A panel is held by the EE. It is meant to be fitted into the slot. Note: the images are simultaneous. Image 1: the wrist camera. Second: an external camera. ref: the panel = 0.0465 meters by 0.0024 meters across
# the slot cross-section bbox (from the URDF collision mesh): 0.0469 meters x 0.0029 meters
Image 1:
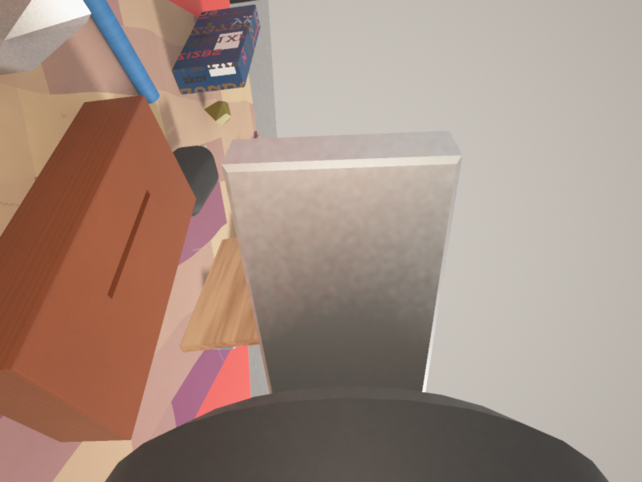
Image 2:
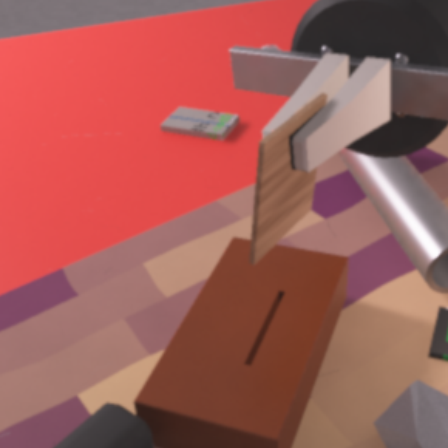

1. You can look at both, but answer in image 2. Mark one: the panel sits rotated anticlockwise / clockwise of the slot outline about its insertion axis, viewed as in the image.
clockwise
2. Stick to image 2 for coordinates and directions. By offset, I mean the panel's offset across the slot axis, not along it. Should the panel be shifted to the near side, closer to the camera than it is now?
Yes
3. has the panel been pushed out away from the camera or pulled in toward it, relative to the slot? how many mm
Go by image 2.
pushed out away from the camera, 21.6 mm
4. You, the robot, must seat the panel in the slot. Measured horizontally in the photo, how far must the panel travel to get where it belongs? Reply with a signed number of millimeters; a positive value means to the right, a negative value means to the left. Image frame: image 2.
-7.2 mm
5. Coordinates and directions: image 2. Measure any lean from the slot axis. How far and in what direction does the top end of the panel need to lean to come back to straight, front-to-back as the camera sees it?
2° away from the camera
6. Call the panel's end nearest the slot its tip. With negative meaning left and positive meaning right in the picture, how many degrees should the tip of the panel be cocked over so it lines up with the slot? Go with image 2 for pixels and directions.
6°
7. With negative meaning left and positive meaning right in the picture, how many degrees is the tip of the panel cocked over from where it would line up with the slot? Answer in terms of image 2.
-6°
